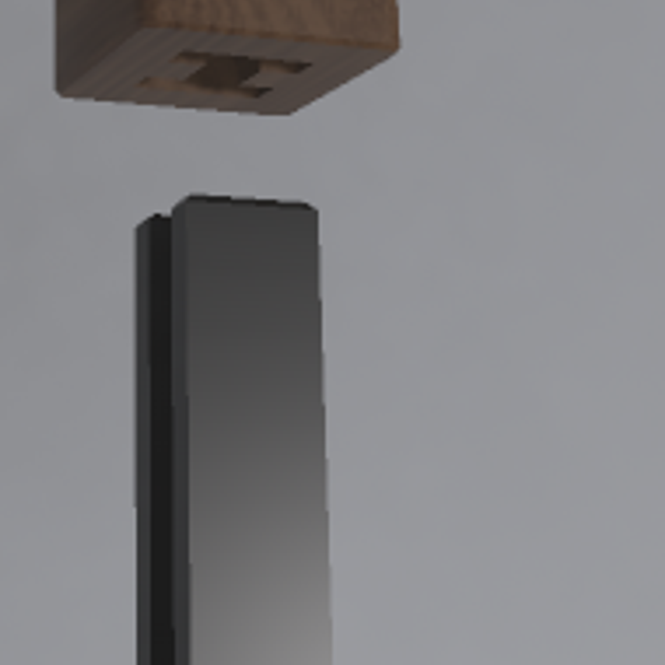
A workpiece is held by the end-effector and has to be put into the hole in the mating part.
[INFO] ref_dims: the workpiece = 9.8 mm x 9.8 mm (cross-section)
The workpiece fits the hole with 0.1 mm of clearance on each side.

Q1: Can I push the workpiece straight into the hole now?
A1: Yes. It's lined up and straight, so push it straight in.

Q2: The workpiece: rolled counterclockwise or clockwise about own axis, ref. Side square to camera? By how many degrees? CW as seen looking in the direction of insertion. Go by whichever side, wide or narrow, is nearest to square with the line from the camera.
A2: clockwise, 23.1 deg

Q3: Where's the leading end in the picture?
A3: (224, 210)

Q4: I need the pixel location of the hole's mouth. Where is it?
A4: (221, 75)

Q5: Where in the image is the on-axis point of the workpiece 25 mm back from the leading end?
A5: (231, 581)

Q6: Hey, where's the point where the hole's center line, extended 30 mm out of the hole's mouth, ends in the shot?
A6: (231, 505)

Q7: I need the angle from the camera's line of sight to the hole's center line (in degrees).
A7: 74.3 deg

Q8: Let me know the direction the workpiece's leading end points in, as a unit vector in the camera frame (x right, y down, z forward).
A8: [-0.01, -0.95, 0.32]

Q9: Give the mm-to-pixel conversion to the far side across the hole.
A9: 3.7

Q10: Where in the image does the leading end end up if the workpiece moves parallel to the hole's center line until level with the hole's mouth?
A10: (221, 75)

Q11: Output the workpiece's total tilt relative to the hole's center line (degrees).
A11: 0.4 deg
